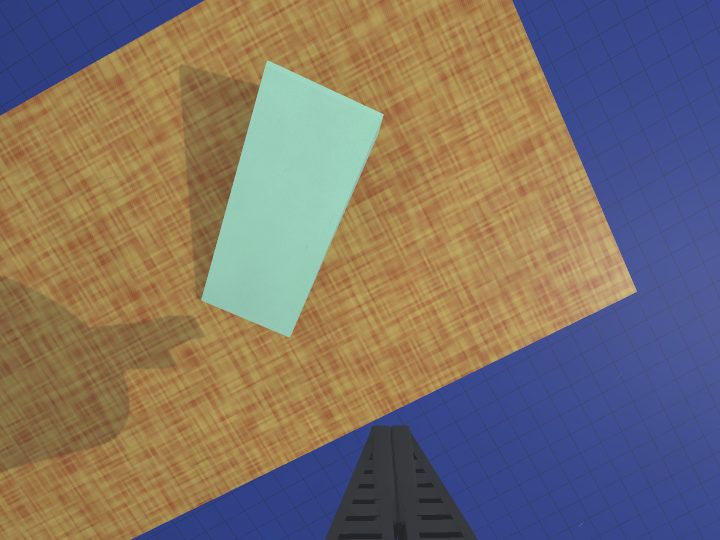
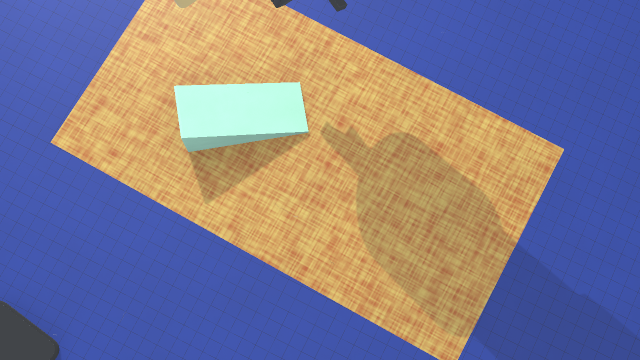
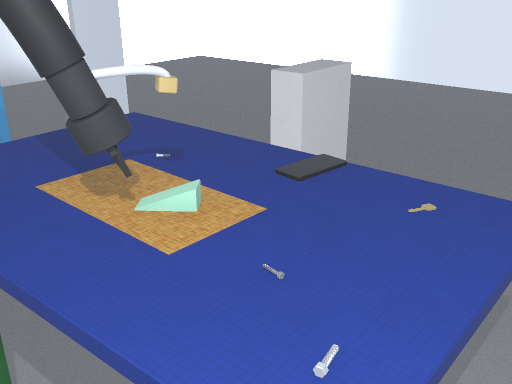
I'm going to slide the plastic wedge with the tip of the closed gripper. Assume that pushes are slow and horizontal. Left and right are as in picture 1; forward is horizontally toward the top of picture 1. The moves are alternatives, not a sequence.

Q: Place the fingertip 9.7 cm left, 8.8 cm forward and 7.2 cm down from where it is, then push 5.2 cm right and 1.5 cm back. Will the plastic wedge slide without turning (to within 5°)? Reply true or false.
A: false

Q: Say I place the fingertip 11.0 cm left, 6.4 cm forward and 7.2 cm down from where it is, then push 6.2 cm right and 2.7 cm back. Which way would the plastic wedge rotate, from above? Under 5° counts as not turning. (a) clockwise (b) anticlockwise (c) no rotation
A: b

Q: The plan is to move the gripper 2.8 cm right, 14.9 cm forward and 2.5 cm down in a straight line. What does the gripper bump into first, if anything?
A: Nothing

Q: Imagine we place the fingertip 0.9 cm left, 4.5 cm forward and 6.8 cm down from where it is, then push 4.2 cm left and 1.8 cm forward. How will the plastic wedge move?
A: It slides, and turns clockwise by about 35° (seen from above).

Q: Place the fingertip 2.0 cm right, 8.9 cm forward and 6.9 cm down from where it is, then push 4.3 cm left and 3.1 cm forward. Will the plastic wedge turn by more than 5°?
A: Yes.

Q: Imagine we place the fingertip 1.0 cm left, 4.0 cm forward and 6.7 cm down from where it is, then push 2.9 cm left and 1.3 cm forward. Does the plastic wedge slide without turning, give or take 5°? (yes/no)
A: no

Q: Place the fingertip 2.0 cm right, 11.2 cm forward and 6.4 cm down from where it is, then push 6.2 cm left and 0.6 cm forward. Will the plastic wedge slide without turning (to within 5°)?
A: No

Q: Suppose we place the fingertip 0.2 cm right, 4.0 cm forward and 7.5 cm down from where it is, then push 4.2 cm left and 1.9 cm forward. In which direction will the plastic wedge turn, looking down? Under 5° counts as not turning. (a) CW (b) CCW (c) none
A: a

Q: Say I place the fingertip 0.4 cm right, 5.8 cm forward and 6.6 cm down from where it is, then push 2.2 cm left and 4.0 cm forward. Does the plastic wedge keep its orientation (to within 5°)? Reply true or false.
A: false

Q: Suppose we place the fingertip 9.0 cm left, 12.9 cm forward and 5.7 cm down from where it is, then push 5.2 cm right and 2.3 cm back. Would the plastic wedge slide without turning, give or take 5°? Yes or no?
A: No

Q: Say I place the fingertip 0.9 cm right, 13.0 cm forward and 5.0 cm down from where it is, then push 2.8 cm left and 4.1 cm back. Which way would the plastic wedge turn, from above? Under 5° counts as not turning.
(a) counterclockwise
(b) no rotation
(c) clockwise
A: c

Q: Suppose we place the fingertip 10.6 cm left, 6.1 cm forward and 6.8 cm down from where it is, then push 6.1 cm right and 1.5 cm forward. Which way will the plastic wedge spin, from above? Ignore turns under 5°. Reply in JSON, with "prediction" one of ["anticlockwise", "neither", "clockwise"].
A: {"prediction": "anticlockwise"}
